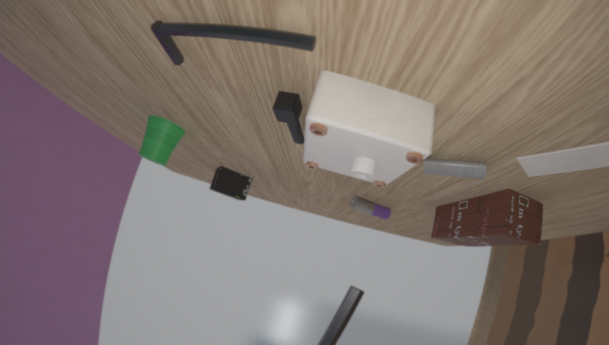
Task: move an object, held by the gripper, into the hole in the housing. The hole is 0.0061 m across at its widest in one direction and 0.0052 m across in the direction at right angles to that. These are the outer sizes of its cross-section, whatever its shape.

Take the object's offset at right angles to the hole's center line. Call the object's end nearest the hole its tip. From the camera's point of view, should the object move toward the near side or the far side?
Toward the far side.
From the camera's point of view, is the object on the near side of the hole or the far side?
The near side.
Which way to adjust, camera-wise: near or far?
Far.
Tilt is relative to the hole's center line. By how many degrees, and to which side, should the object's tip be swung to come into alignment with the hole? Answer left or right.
11 degrees, left
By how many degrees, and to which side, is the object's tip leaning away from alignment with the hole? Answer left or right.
11 degrees, right
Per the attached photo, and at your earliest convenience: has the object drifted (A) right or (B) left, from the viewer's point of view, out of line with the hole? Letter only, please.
A
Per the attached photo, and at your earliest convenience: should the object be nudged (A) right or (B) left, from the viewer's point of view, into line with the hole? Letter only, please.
B
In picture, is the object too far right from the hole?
Yes
